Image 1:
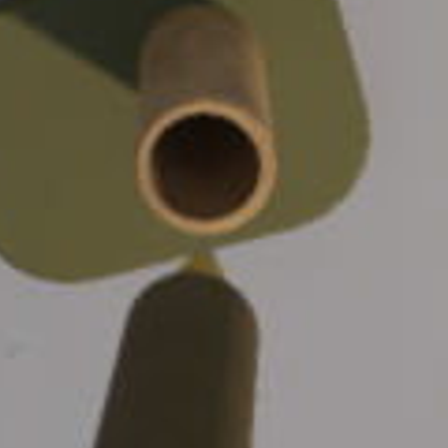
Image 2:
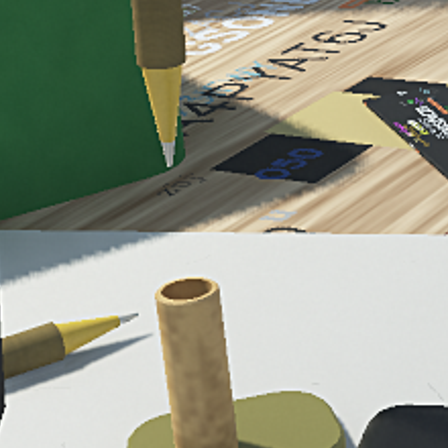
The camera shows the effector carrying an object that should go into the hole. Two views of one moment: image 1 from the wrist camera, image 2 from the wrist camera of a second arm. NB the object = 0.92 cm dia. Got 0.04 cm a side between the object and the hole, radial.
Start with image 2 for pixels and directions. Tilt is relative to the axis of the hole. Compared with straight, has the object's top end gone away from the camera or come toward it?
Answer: Toward
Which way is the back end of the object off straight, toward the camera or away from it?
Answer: Toward the camera, by 4°.
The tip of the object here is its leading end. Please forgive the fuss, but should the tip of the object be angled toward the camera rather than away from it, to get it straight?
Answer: Yes
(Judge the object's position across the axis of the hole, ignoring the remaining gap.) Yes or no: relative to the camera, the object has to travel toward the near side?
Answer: No
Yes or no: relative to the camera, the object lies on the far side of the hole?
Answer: No
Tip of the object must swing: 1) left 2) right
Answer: 2
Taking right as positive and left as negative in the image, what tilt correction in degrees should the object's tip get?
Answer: 2°
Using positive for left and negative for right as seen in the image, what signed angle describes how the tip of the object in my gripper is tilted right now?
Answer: 2°
